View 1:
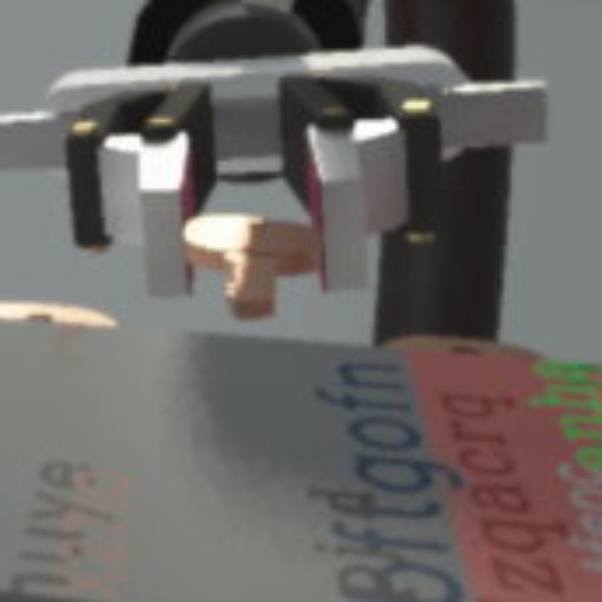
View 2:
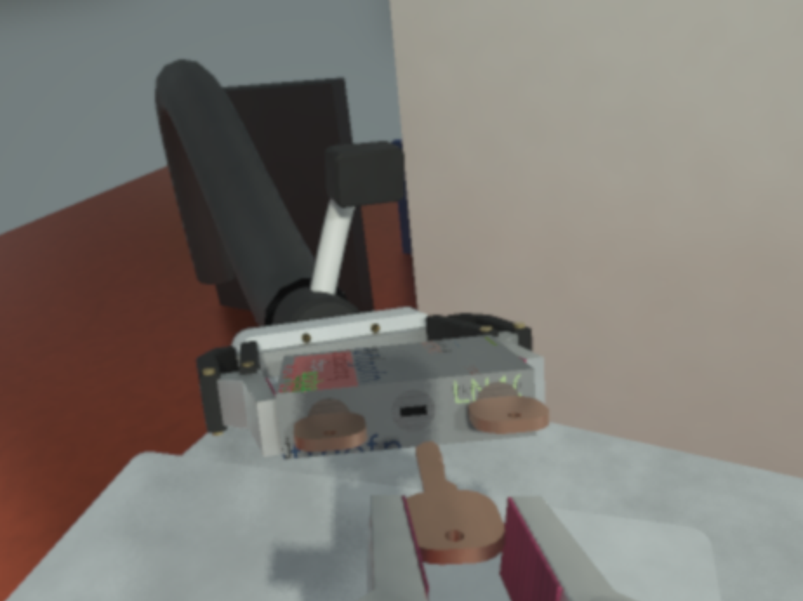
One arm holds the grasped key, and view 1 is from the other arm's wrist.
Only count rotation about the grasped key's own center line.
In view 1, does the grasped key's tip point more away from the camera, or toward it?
toward
